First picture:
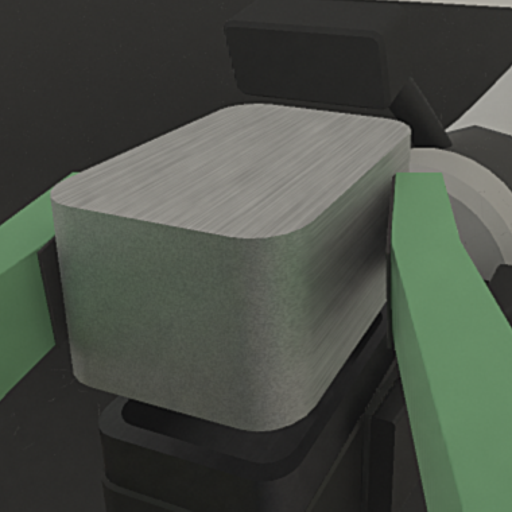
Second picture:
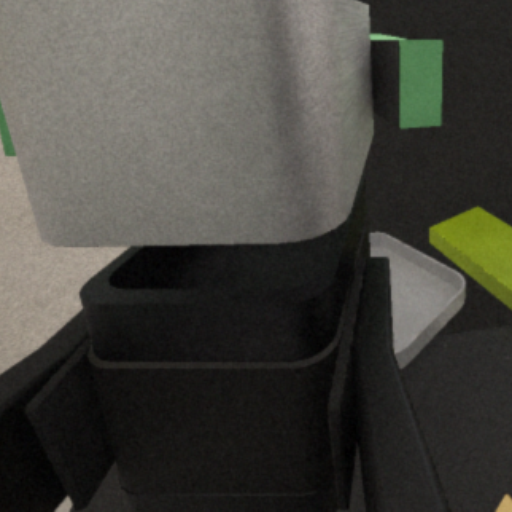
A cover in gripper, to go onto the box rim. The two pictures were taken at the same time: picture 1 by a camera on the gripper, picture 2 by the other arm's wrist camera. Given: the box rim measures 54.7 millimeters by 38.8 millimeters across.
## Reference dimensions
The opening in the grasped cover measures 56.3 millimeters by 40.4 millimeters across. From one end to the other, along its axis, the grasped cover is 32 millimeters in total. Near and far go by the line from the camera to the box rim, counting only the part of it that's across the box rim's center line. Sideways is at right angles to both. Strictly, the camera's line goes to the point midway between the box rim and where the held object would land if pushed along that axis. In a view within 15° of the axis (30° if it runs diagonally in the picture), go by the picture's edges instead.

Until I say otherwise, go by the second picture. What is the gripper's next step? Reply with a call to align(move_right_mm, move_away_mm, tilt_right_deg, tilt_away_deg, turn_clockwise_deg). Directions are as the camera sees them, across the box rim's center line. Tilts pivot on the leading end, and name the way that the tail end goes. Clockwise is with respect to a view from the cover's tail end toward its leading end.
align(-0.2, 0.3, 1, 0, 1)

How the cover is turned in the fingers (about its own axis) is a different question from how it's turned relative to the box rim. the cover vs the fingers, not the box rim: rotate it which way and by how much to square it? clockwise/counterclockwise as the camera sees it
counterclockwise, 18°

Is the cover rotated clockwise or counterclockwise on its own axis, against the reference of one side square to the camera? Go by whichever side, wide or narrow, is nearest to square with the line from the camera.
Clockwise
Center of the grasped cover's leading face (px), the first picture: [262, 307]
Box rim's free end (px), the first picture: [266, 357]
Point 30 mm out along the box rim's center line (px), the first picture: [258, 219]
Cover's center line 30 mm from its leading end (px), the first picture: [256, 163]
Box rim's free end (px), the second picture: [261, 215]
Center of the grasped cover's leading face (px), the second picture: [257, 165]
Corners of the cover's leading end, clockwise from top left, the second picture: [4, 249], [217, 128], [376, 126], [341, 243]
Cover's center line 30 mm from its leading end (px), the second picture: [238, 12]
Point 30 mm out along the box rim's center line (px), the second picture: [246, 73]
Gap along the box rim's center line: 11.2 mm
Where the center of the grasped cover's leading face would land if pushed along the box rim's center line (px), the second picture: [262, 215]
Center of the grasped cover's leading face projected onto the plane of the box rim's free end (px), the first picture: [265, 356]
